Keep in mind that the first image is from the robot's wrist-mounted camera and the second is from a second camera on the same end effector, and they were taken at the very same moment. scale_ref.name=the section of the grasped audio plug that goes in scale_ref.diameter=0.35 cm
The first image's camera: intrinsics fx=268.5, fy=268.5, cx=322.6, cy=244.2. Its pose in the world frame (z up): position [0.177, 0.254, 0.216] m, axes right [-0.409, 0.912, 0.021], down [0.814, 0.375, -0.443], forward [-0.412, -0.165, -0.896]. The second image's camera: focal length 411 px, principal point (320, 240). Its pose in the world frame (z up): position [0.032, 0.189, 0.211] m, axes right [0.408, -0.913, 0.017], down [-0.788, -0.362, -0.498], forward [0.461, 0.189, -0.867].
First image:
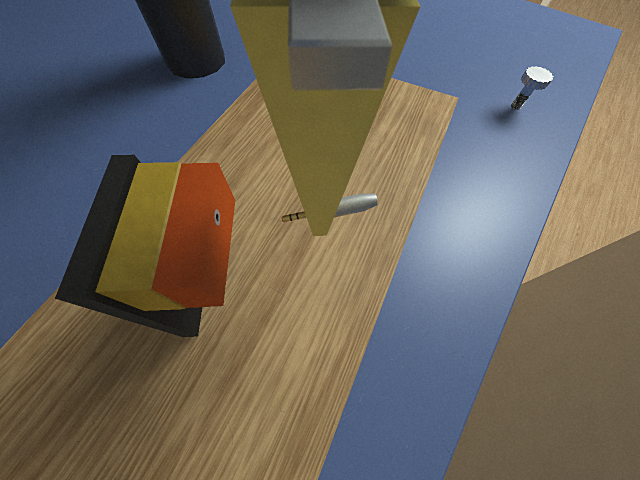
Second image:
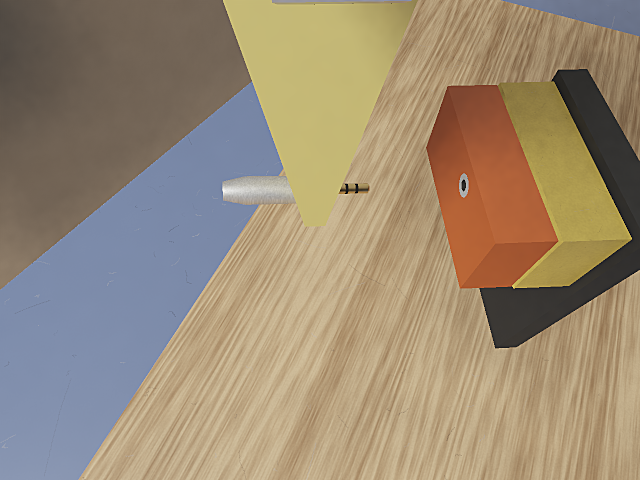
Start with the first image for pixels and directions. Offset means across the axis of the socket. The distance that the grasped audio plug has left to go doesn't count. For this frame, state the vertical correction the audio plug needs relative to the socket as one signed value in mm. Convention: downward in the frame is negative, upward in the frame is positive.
+2 mm

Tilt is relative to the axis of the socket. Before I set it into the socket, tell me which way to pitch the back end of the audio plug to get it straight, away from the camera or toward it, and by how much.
Away from the camera by 5°

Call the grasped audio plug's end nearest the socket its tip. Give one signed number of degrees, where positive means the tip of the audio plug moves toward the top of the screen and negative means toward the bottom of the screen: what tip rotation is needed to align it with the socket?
10

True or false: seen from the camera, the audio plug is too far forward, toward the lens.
False

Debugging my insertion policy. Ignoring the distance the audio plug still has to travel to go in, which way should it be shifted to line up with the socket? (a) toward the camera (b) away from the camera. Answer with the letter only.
a
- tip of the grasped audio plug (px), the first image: (282, 219)
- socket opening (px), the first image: (217, 217)
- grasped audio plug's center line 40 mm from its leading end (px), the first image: (358, 203)
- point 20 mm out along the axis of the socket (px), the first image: (256, 216)
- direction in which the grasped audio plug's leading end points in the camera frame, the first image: [-0.98, 0.20, 0.06]
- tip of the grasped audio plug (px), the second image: (368, 188)
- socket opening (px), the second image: (463, 185)
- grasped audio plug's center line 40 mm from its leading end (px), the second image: (251, 190)
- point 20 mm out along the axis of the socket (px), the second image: (406, 187)
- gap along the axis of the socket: 33 mm
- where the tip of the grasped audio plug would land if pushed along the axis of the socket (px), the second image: (461, 185)
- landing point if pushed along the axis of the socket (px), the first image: (218, 221)

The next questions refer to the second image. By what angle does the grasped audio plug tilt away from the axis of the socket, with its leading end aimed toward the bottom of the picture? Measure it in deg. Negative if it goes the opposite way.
1

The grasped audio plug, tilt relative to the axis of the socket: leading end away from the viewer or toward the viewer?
away

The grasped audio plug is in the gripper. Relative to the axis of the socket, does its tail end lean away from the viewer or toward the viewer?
toward
